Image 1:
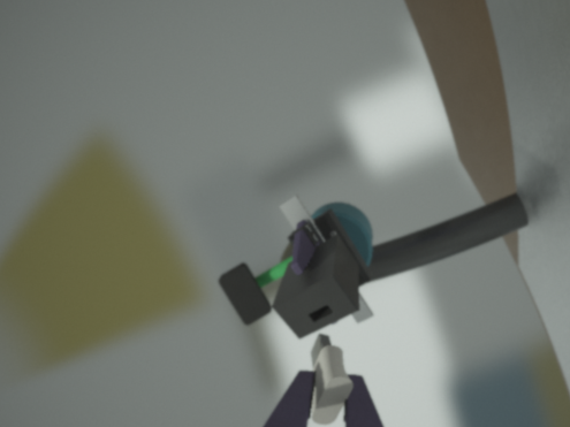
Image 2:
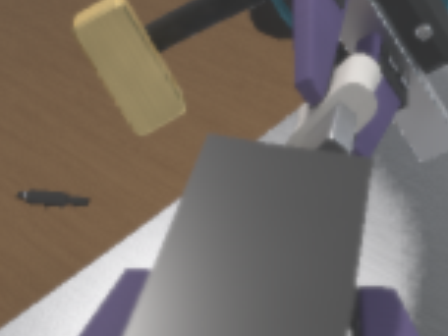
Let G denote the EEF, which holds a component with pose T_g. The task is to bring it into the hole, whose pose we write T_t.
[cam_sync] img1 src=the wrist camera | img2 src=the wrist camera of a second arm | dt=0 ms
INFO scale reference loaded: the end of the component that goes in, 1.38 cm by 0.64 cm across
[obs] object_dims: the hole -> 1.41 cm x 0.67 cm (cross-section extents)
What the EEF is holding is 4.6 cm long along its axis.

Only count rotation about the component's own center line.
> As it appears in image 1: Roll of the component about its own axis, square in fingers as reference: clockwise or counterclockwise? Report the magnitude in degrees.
17° clockwise
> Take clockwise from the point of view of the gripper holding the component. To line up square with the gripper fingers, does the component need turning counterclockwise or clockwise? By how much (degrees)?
17° counterclockwise
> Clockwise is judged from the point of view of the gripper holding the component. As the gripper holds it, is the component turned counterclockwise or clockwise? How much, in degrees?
17° clockwise
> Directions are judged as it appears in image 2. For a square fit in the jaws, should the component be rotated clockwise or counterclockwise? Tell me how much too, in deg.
17° clockwise
